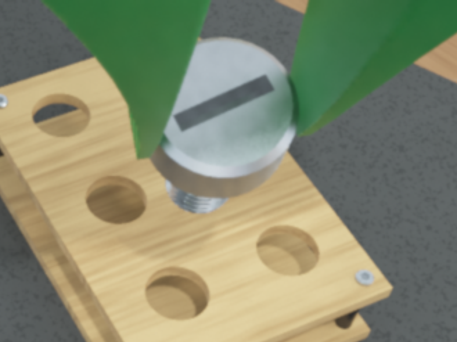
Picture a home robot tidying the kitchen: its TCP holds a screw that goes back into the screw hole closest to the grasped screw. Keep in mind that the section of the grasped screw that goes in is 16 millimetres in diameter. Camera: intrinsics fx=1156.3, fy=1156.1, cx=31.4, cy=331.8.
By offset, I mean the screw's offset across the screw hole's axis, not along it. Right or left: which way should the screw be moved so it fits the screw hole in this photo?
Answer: right
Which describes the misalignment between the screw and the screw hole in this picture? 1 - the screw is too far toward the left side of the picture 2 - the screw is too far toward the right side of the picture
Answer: 1
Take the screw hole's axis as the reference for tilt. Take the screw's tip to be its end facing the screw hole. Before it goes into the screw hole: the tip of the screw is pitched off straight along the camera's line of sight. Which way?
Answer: Away from the lens
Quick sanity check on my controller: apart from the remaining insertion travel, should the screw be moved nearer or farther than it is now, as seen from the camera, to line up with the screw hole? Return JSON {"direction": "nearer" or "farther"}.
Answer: {"direction": "nearer"}
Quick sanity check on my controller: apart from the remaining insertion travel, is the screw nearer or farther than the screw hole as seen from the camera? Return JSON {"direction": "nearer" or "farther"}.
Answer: {"direction": "farther"}
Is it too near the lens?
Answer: No
